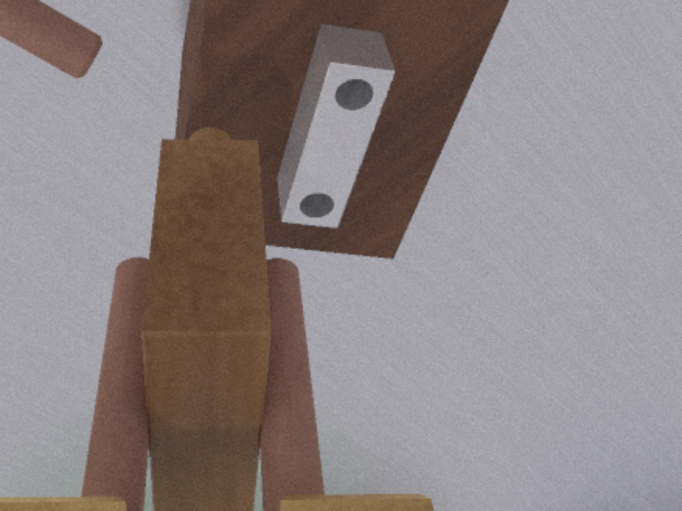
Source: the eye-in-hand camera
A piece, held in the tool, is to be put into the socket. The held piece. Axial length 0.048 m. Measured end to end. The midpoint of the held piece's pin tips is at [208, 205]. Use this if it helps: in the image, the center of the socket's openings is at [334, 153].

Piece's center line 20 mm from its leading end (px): [207, 287]
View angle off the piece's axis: 45 degrees
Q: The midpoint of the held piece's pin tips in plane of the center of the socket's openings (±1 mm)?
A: No
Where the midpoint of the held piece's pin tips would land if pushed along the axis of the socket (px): [209, 148]
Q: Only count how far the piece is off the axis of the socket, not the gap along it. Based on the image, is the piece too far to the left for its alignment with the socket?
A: Yes
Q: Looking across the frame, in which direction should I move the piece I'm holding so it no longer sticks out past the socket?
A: To the right.
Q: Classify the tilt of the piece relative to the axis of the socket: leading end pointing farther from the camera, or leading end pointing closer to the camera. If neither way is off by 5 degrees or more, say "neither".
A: neither
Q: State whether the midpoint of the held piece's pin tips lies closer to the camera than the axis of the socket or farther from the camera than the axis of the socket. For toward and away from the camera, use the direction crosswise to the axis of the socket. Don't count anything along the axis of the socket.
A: Closer
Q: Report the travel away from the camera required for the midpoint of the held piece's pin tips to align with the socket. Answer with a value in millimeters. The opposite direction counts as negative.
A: 5
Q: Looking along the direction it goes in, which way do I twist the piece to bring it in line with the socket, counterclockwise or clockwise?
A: Twist it 8° clockwise.
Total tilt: 0 degrees
